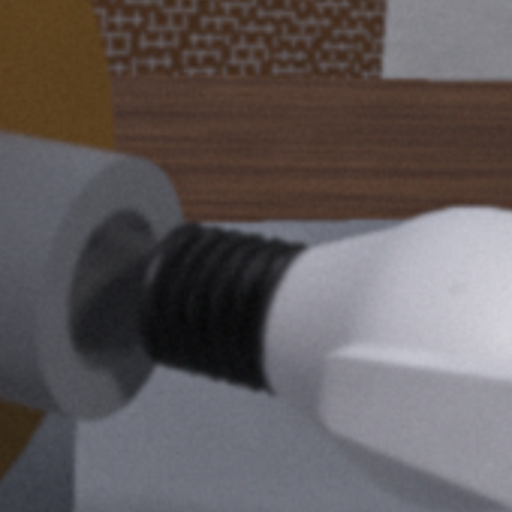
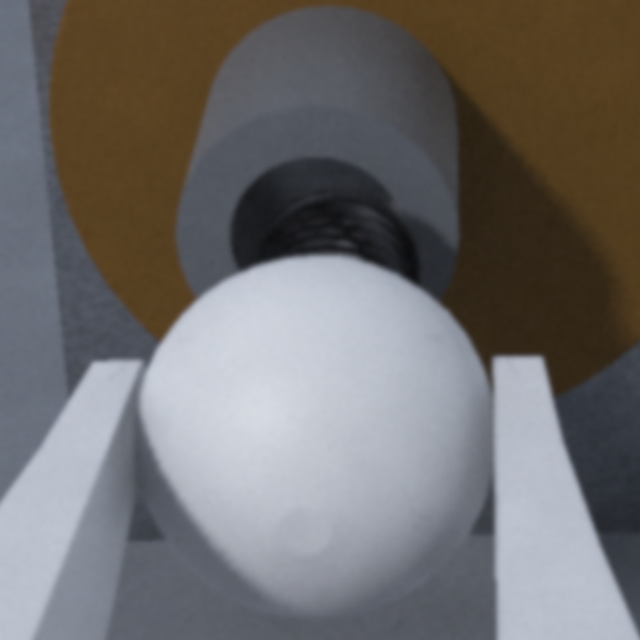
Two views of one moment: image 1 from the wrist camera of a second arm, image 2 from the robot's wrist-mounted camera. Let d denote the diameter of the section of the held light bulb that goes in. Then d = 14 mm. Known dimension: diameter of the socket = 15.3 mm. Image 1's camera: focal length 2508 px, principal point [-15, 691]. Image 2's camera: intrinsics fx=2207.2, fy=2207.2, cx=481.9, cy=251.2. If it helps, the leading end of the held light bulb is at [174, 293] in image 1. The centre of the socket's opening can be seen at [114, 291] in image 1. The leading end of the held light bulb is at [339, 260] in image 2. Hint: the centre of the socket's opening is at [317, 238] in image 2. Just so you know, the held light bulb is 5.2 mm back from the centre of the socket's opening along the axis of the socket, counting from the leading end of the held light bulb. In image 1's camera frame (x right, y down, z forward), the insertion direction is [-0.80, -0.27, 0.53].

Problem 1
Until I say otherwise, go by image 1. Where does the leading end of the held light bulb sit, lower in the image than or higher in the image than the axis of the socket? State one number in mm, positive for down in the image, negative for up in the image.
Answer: -1.0
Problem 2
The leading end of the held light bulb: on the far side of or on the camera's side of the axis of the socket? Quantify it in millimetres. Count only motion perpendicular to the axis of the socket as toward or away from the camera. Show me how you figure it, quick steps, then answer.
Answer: Image 1: leading end at [174, 293], socket at [114, 291]
Image 2: leading end at [339, 260], socket at [317, 238]
Let g be the gap along the axis, d the offset away from image 1's camera, and s the offset downward in image 1
s ≈ -1.0 mm
In image 1 it looks 5.5 mm out along the axis: 0.85 g + 0.53 d = 5.5
In image 2 it looks 2.1 mm across the axis (right is positive): 0.98 d - 0.2 s = 2.1
Solving: g = 5.3 mm, d = 1.9 mm
Answer: Far side, 1.9 mm
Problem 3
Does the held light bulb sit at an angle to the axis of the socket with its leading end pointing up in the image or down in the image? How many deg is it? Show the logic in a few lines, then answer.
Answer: Leading end at [174, 293]
20 mm back along its center line: [364, 338]
If it were straight, that would be at [366, 335]
The difference has a component of 2.5 px down in the image
At about 11.51 px/mm, that's 2.5 / 11.51 = 0.2 mm
Its tail end leans asin(0.2 / 20) = 1° that way, so its leading end points up in the image
Answer: Up, 1 deg
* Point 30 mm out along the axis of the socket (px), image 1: [402, 355]
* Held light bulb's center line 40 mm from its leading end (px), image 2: [307, 507]
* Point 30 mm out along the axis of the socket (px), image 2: [296, 402]
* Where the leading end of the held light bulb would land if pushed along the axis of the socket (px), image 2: [342, 235]
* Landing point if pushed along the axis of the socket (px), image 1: [127, 283]
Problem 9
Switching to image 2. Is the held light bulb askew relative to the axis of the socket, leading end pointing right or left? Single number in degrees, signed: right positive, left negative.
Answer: +1
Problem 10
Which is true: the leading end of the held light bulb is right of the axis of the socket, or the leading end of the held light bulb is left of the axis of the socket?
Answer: Right
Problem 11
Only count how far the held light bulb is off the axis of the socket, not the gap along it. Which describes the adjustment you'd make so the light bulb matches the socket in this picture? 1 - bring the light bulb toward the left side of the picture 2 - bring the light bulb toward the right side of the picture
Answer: 1
